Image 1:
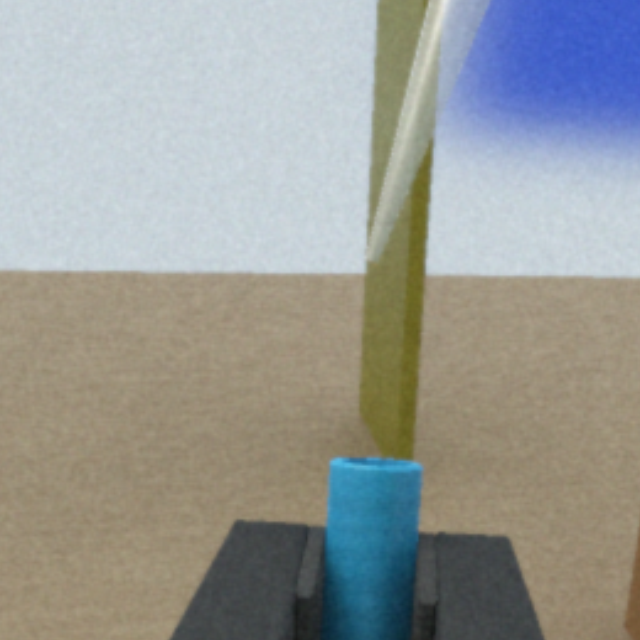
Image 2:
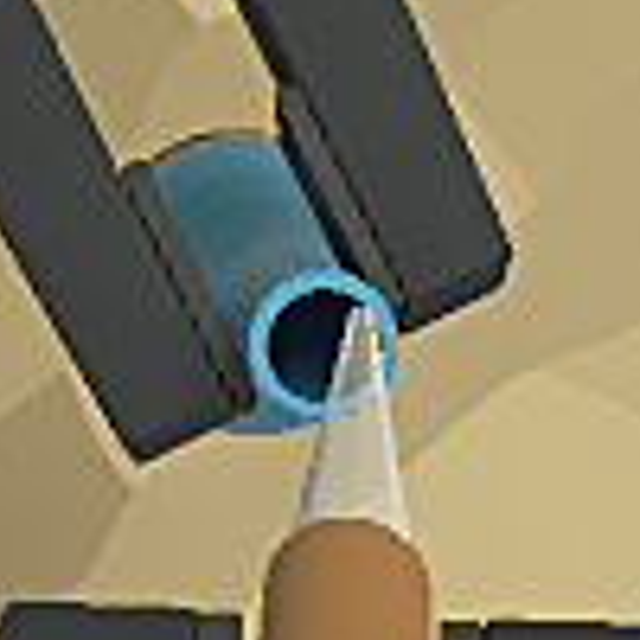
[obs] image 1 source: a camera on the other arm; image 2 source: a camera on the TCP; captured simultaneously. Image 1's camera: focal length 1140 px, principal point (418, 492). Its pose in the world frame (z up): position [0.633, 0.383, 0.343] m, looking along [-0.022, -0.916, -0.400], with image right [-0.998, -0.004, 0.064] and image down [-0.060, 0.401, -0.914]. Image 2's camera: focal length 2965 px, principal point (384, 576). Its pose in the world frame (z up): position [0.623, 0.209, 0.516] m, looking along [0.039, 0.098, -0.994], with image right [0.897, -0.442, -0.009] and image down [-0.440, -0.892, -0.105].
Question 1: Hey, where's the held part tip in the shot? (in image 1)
(371, 262)

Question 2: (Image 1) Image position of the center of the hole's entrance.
(376, 462)

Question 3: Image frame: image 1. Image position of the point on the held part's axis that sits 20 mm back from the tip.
(421, 111)

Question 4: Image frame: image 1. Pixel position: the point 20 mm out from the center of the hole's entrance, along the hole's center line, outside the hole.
(386, 301)

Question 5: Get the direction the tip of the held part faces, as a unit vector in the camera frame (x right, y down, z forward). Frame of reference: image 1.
[-0.30, 0.95, -0.12]

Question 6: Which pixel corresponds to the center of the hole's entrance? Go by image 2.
(323, 346)

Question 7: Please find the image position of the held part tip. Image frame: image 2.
(362, 316)

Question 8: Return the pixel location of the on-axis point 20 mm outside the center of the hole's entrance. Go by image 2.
(350, 369)

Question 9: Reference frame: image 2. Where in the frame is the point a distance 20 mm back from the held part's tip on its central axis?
(355, 436)

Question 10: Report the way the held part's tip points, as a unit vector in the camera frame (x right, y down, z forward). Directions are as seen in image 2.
[0.01, -0.46, 0.89]

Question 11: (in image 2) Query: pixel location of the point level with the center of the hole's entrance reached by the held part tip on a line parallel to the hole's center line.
(327, 294)

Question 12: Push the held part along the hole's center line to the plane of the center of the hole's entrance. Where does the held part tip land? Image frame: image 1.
(359, 463)

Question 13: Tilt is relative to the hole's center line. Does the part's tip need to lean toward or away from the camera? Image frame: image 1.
It needs to lean away from the camera.

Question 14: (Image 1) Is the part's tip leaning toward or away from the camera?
It's leaning toward the camera.

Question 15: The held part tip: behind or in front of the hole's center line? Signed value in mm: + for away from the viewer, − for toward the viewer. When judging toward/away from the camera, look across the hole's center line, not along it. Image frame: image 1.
-3

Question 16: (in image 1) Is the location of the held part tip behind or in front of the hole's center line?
in front

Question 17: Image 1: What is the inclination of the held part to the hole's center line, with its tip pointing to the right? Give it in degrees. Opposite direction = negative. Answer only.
-15

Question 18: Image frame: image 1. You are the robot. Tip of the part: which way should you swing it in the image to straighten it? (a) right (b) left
a

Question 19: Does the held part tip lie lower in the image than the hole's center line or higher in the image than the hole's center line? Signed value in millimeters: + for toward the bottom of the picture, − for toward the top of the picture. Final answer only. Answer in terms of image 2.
-4

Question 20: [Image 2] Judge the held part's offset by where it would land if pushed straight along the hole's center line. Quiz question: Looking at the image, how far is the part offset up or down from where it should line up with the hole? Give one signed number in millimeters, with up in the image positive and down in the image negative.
+4 mm
